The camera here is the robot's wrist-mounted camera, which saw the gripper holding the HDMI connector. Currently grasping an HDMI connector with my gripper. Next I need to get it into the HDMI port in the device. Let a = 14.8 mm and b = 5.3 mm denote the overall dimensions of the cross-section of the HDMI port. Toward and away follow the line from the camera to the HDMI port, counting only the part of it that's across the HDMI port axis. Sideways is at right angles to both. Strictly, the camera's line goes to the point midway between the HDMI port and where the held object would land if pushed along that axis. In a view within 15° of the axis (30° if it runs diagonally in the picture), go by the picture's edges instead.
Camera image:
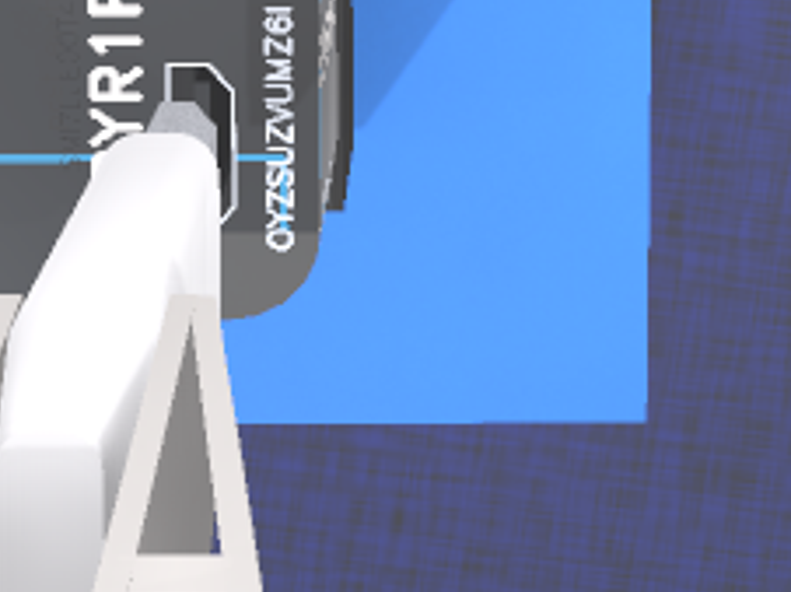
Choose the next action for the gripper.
It's lined up and straight, so guide it straight in.
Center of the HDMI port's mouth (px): (201, 149)
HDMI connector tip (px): (190, 183)
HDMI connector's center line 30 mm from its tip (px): (65, 503)
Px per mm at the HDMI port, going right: 11.6
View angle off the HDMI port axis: 32°
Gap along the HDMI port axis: 5.2 mm
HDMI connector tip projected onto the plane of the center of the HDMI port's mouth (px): (203, 148)
